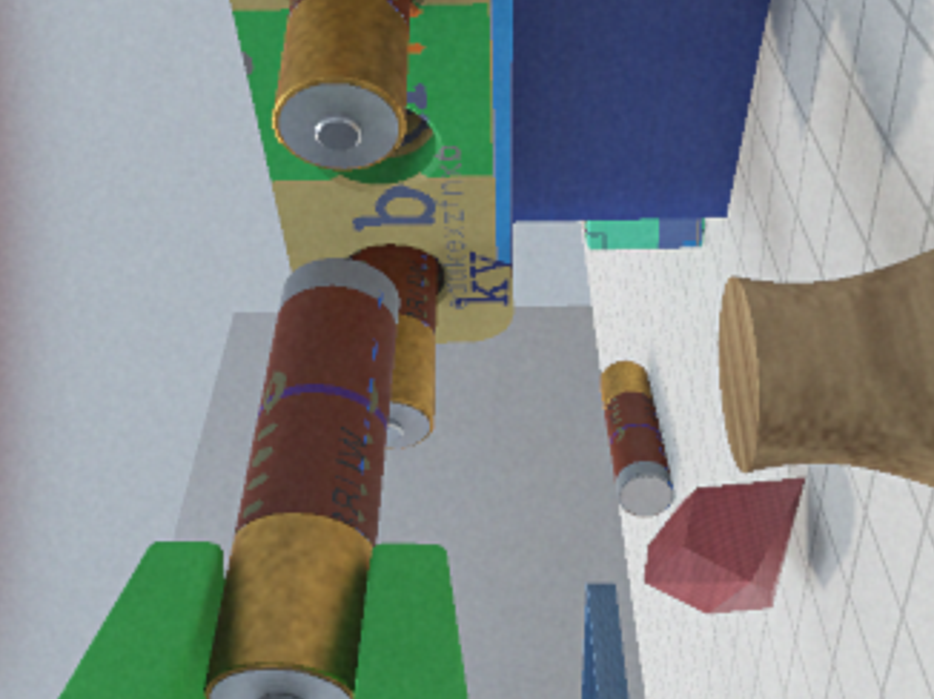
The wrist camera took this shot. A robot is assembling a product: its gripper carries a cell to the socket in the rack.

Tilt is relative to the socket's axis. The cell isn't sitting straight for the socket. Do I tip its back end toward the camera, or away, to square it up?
Away
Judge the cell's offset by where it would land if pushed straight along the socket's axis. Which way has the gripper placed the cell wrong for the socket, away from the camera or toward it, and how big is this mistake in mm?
Toward the camera, 4.9 mm.
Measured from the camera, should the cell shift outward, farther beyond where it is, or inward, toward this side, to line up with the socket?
Outward
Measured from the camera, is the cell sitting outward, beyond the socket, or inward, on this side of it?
Inward
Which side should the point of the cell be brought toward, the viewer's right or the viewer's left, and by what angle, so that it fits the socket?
The viewer's left, 2.4°
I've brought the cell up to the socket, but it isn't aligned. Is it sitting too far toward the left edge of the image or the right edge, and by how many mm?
The left edge, 3.1 mm
